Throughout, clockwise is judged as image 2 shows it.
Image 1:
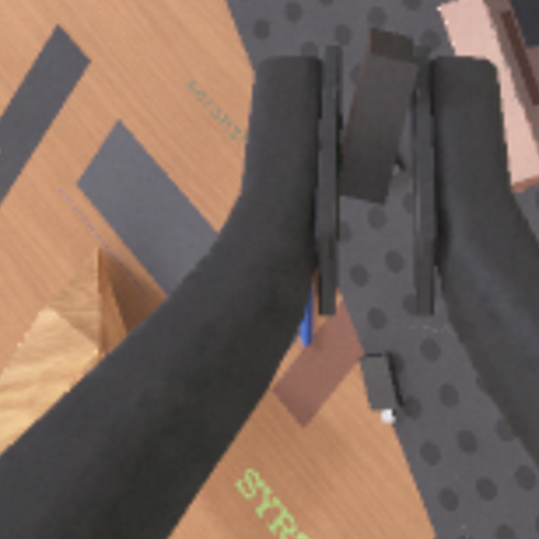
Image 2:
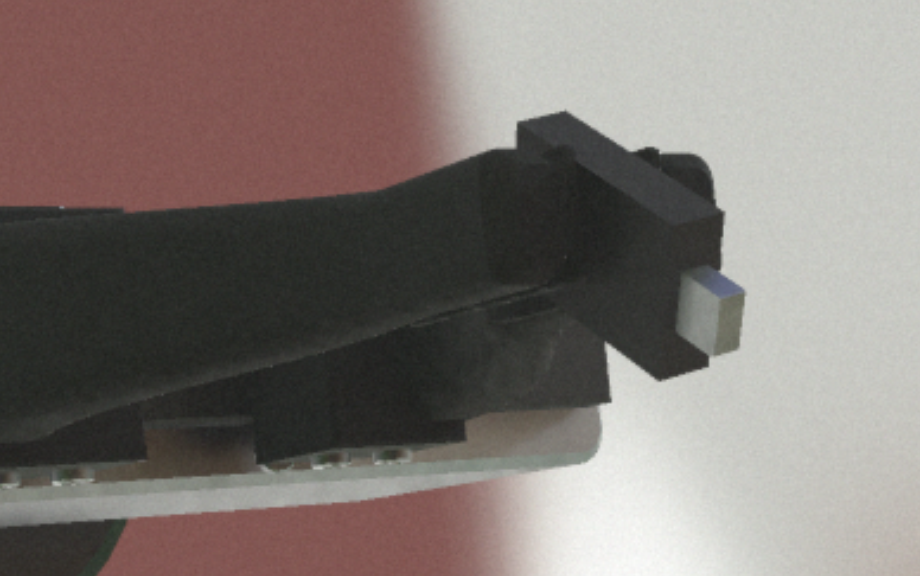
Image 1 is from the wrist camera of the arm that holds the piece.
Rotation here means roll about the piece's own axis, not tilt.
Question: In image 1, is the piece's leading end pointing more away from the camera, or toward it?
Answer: Away
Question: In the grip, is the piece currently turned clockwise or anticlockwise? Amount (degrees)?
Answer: 14° anticlockwise
